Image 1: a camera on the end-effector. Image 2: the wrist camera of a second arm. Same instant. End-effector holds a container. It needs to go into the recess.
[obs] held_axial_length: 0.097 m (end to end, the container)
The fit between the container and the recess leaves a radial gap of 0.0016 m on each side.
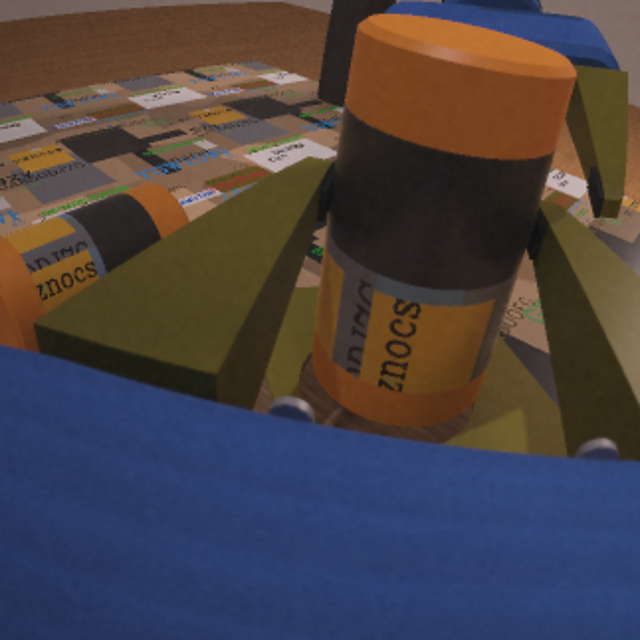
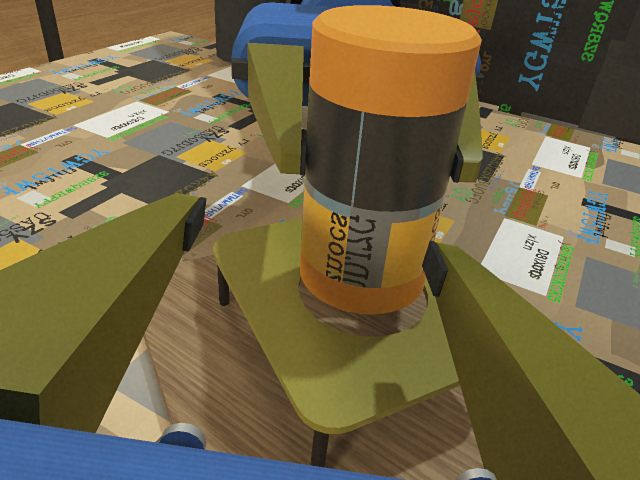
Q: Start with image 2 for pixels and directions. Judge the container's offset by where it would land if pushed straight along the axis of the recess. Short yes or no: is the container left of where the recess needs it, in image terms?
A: Yes

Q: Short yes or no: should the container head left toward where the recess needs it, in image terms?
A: No
